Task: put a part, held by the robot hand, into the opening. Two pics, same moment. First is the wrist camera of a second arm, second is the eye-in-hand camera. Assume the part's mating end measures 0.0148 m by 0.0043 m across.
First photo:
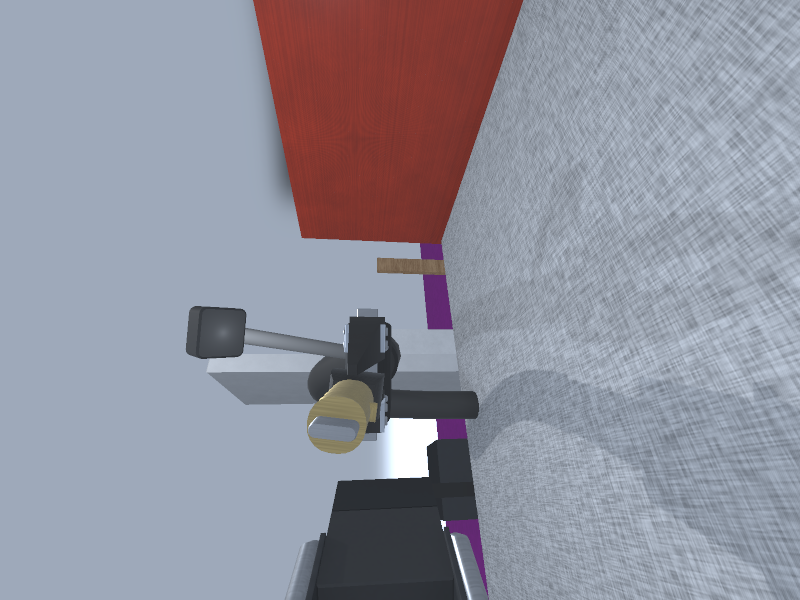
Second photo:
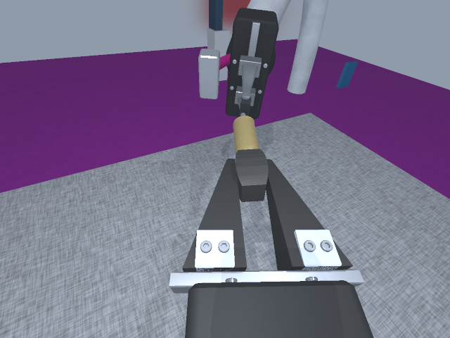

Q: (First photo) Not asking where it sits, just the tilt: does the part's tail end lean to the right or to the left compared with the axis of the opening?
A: right
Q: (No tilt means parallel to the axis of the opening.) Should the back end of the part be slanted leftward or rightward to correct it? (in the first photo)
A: It should be slanted leftward.
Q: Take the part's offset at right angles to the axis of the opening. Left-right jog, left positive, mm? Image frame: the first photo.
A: -15.4 mm
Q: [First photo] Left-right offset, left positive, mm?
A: 15.4 mm
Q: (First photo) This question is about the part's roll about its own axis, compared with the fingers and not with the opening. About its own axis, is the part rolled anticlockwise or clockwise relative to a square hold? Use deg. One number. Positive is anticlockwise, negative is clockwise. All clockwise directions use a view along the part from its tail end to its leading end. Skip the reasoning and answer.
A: 6.6
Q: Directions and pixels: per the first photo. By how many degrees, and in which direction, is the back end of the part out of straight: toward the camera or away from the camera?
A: 8.7°, away from the camera
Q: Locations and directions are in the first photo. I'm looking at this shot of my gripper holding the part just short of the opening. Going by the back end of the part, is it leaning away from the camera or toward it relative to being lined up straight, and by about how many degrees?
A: Away from the camera, 8.7°
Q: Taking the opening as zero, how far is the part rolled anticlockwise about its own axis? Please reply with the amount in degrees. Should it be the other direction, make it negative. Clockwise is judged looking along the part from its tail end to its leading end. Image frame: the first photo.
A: 7.6
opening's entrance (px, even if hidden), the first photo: [384, 499]
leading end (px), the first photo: [331, 432]
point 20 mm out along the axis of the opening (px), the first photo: [384, 450]
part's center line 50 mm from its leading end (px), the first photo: [353, 396]
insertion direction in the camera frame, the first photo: [0.05, 0.08, -0.99]
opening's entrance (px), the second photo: [243, 116]
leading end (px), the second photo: [243, 119]
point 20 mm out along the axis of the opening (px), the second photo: [242, 128]
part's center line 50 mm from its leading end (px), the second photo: [249, 163]
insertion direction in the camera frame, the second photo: [0.13, -0.72, 0.68]
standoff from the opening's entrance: 28.8 mm
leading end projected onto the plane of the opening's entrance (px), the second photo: [245, 102]
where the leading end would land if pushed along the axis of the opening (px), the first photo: [311, 497]
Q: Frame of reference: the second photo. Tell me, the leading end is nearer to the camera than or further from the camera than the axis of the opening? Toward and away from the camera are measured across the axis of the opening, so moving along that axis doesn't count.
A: nearer
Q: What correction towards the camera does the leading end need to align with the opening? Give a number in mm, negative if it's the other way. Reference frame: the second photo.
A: -15.4
